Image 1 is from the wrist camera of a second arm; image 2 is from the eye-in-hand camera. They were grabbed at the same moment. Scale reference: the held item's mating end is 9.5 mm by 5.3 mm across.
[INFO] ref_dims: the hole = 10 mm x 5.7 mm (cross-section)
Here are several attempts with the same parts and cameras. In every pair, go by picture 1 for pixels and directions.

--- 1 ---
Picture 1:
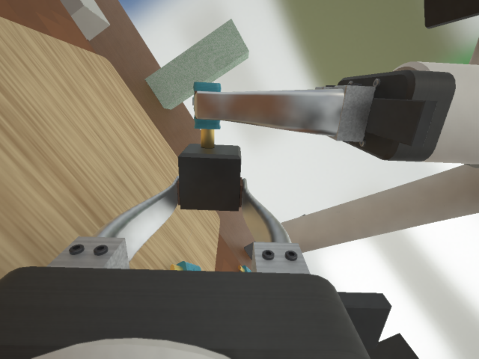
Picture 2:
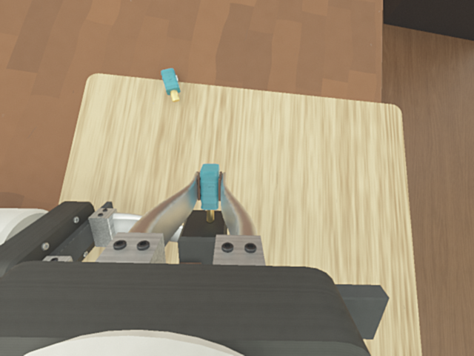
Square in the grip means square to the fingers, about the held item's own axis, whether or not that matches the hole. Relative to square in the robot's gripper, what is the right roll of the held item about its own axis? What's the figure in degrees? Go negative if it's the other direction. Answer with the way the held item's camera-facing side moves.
0
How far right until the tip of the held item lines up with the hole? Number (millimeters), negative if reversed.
0.0
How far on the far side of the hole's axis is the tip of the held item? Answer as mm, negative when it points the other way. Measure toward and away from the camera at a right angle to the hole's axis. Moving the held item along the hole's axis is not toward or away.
0.0
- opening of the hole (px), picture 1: x=207, y=147
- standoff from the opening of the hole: 0.2 mm

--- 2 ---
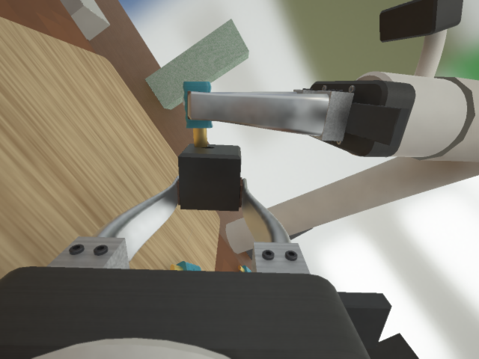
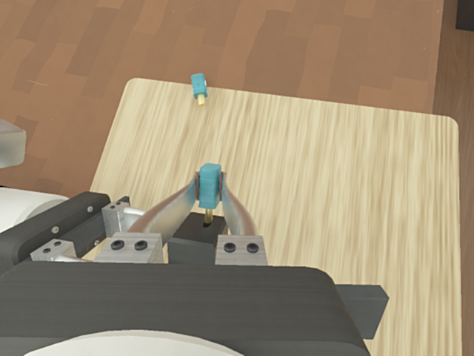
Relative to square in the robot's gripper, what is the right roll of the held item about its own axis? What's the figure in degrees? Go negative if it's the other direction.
-11
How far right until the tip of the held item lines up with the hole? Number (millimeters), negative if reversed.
4.8
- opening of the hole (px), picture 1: x=207, y=147
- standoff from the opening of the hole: 0.4 mm

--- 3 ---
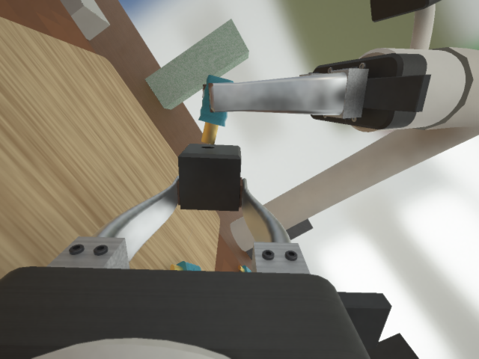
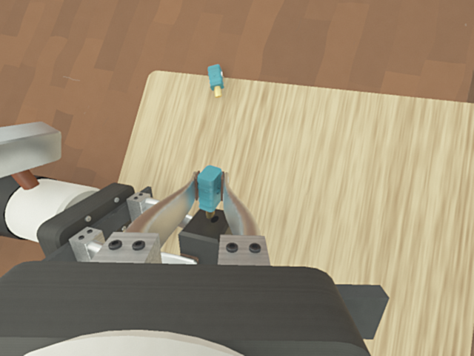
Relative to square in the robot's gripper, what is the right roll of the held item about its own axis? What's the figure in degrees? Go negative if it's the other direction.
-23
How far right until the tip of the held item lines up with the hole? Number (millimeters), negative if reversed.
0.0
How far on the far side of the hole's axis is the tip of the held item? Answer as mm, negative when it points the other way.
-3.5
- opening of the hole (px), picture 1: x=207, y=147
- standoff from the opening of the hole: 3.9 mm
